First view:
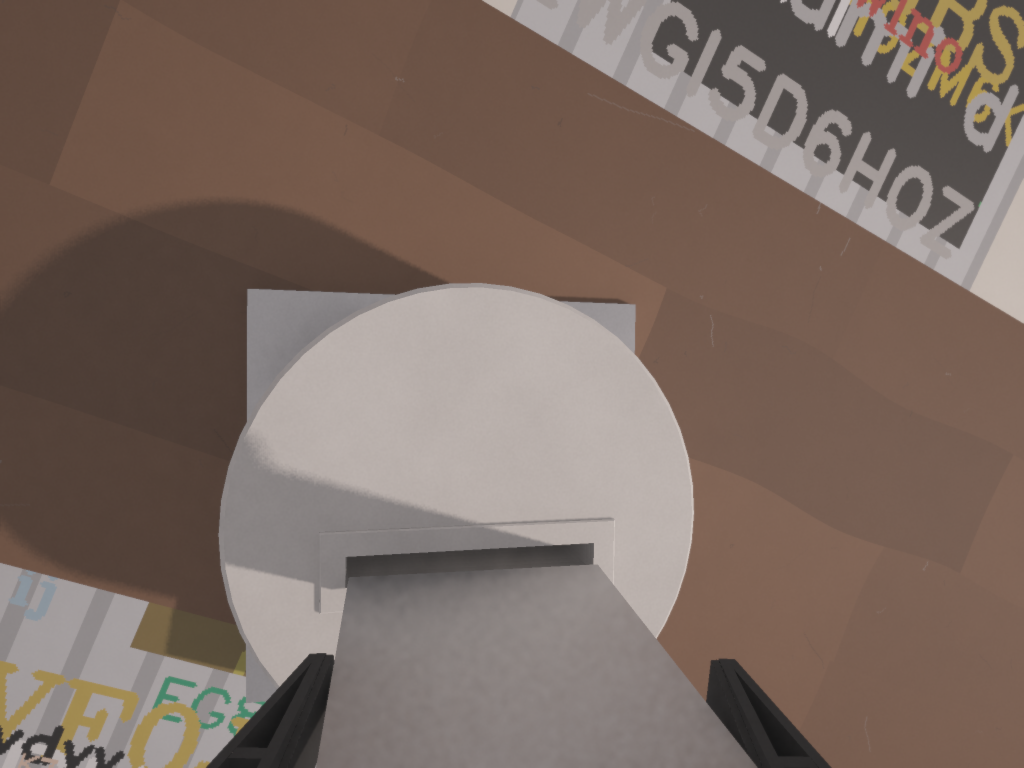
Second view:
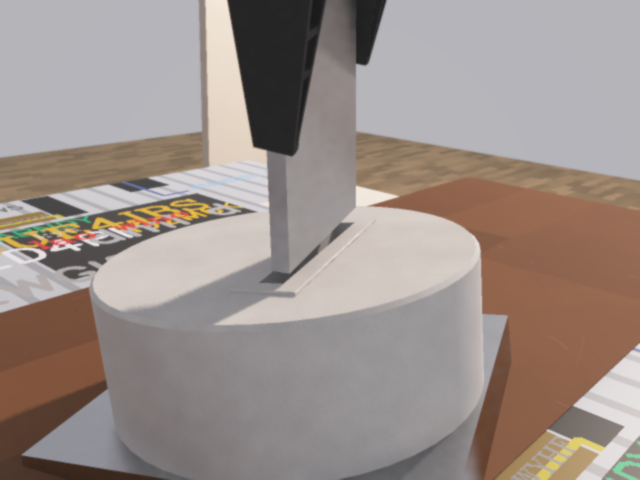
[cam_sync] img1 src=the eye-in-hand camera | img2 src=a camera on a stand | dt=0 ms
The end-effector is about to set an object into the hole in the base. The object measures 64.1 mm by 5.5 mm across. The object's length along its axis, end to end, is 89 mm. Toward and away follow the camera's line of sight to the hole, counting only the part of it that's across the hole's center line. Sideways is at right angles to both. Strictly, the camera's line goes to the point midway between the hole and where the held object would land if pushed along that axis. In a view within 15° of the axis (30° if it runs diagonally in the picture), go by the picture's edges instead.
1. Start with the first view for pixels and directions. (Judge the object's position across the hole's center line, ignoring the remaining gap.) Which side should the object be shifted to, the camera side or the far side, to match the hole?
The camera side, 2 mm.
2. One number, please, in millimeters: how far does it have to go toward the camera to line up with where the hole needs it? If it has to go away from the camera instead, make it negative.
+2 mm
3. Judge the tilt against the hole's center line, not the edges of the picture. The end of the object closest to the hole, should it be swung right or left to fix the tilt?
It should be swung left.
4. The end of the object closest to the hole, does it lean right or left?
It leans right.
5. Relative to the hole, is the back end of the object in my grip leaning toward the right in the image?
No
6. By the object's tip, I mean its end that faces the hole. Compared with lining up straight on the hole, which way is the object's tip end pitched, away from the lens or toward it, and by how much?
Toward the lens, 3°
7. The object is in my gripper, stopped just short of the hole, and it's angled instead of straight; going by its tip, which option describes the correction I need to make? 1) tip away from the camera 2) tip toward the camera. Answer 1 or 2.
1
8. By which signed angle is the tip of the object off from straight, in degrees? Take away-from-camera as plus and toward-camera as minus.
-3°
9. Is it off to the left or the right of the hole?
left
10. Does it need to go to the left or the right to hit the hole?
right
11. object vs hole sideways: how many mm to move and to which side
2 mm, right
